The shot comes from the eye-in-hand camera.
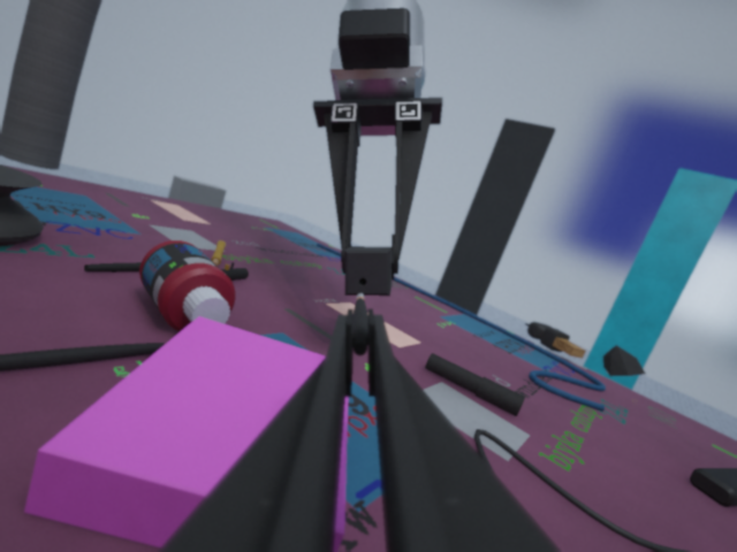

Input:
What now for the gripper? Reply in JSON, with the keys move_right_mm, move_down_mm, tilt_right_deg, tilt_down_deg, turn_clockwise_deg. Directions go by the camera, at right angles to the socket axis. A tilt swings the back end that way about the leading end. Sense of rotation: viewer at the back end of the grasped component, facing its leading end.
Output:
{"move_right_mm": -0.8, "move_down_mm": -4.3, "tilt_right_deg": -6, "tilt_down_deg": 0, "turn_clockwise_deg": 0}

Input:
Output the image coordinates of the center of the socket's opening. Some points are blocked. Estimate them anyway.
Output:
(362, 281)

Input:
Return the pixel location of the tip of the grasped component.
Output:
(360, 297)

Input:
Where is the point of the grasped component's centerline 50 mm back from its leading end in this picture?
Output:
(360, 323)

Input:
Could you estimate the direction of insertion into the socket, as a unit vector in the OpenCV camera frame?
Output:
[0.09, -0.13, 0.99]

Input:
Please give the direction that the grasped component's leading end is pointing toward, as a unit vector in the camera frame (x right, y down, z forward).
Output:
[-0.02, -0.13, 0.99]

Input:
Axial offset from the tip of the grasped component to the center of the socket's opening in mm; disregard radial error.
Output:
Unclear from nearly end-on: probably 2 to 24 mm. A side view would settle it.

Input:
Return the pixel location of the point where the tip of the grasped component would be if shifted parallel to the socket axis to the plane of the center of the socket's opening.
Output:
(364, 290)

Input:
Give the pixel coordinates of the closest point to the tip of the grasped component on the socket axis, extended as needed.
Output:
(358, 288)

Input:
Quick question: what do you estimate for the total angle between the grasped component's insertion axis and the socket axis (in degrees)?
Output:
6°
